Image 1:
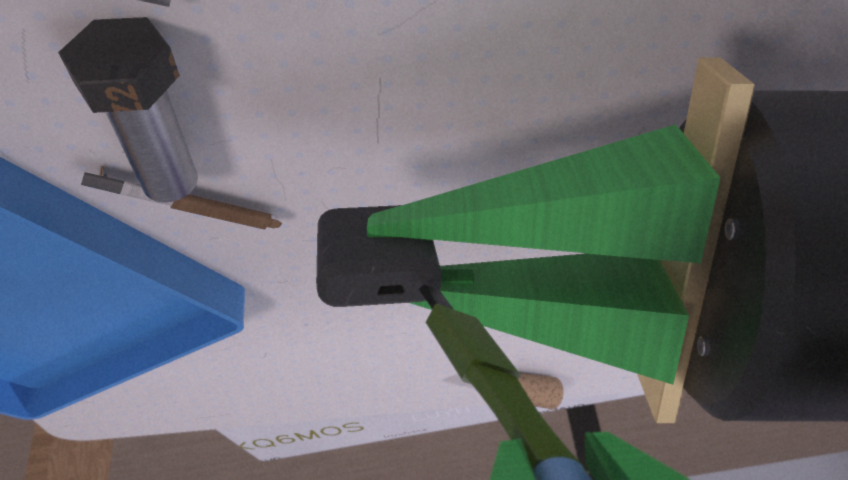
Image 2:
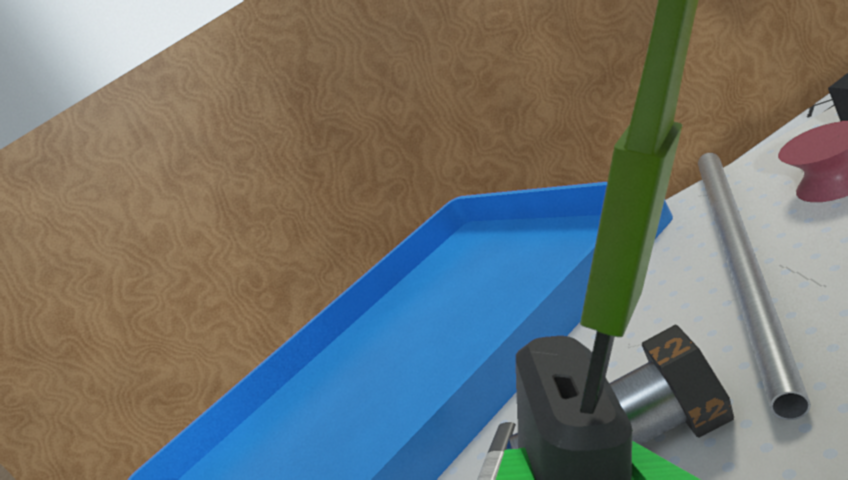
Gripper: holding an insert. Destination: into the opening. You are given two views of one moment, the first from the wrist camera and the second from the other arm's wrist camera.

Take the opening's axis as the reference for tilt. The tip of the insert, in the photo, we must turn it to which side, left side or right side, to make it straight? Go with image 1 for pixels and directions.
right

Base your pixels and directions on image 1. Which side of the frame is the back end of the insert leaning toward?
Right

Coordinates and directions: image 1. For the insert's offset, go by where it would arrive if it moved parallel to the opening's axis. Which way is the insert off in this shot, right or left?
It's off to the right.

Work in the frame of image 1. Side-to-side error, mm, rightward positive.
9.3 mm

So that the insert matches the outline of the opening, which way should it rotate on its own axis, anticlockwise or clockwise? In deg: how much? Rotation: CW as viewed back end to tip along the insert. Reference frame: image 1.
Anticlockwise, 29°

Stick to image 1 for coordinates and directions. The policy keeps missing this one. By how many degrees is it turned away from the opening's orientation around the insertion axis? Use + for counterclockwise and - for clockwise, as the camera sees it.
-29°

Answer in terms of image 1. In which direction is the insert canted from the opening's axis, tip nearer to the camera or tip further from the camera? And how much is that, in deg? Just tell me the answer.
Further, 5°
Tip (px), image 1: (430, 289)
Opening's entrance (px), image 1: (391, 290)
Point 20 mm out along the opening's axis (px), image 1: (398, 340)
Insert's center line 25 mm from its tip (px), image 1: (466, 341)
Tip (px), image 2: (591, 401)
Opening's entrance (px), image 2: (565, 385)
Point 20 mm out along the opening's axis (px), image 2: (565, 261)
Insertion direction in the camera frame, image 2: [0.07, 0.94, 0.34]
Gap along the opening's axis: 2.9 mm
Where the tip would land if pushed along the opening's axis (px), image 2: (591, 419)
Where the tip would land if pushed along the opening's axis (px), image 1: (428, 283)

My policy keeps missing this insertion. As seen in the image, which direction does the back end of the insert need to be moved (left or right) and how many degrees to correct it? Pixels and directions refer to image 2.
Left, 9 degrees

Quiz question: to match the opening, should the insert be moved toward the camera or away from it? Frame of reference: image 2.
Away from it
